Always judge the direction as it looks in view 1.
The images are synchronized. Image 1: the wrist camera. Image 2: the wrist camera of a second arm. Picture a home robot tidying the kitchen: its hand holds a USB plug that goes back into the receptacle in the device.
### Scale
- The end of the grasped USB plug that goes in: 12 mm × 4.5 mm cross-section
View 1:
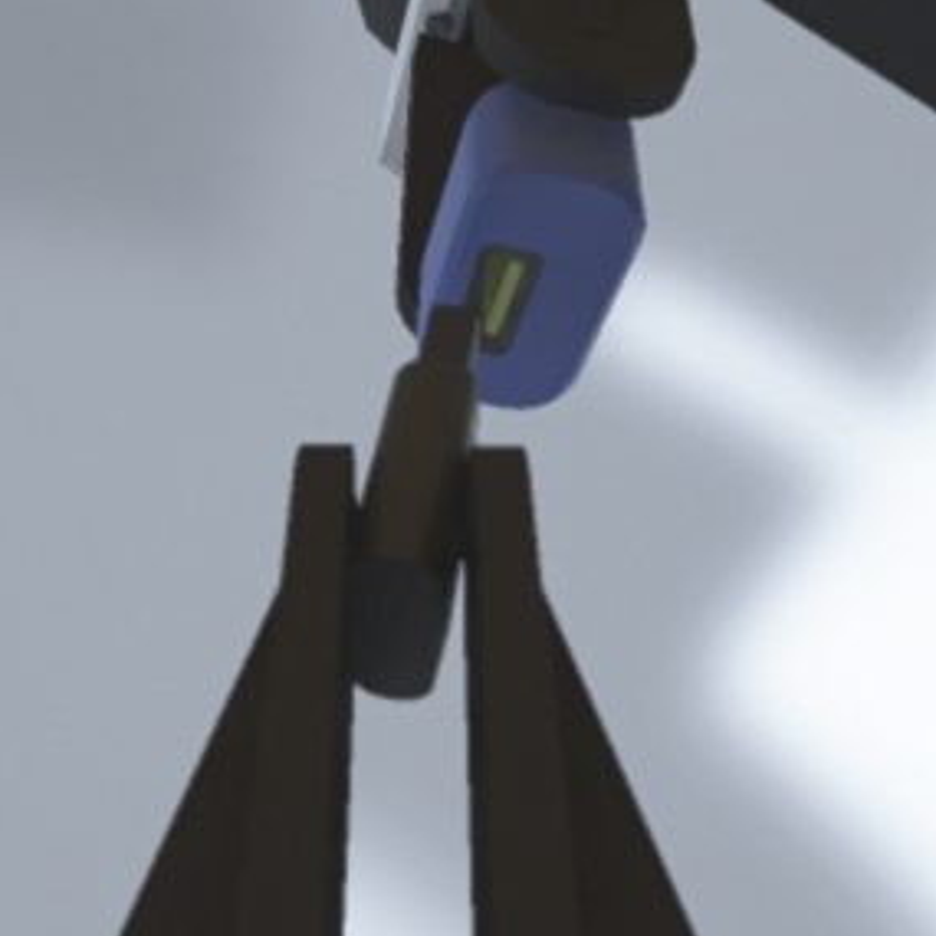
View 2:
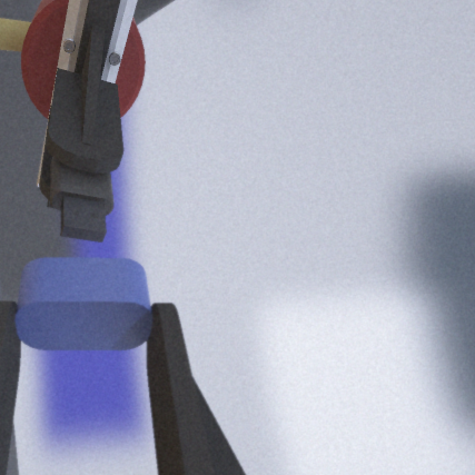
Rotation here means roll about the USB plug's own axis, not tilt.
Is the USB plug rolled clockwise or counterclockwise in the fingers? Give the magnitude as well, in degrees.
0°
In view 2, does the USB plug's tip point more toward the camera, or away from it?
Toward
